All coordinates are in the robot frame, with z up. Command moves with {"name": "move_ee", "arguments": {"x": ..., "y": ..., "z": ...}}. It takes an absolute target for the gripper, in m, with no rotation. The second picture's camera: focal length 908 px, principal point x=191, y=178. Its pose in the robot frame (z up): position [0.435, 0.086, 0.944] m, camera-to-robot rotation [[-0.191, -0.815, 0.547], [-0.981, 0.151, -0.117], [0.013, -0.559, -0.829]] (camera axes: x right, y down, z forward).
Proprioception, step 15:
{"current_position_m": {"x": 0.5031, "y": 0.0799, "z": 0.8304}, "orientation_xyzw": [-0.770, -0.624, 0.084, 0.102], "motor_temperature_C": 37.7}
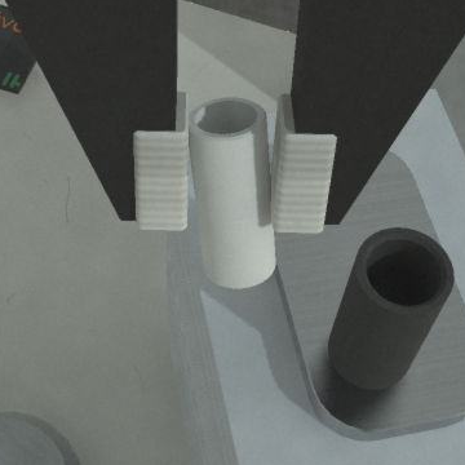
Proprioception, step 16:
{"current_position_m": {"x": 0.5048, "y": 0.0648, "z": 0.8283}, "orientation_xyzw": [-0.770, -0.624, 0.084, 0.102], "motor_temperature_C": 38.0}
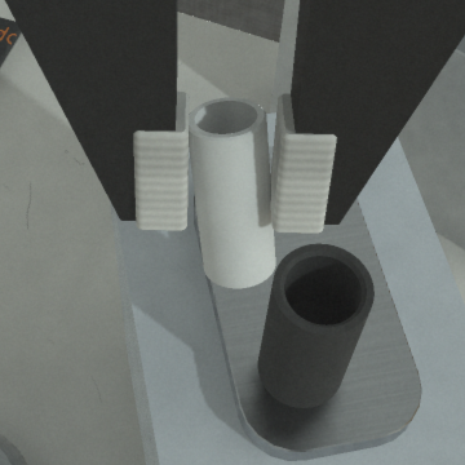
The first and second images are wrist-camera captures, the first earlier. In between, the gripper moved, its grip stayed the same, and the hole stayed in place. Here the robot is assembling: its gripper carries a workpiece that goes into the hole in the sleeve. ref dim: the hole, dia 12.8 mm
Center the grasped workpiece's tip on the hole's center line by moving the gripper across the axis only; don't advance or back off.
{"name": "move_ee", "arguments": {"x": 0.5011, "y": 0.0510, "z": 0.8283}}

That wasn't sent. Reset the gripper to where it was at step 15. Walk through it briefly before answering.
Now at {"x": 0.5048, "y": 0.0648, "z": 0.8283}
Move by {"x": -0.0017, "y": 0.0151, "z": 0.0021}
x: 0.5048 - 0.0017 = 0.5031
y: 0.0648 + 0.0151 = 0.0799
z: 0.8283 + 0.0021 = 0.8304
Final answer: {"name": "move_ee", "arguments": {"x": 0.5031, "y": 0.0799, "z": 0.8304}}

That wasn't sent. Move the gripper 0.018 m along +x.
{"name": "move_ee", "arguments": {"x": 0.5228, "y": 0.0648, "z": 0.8283}}
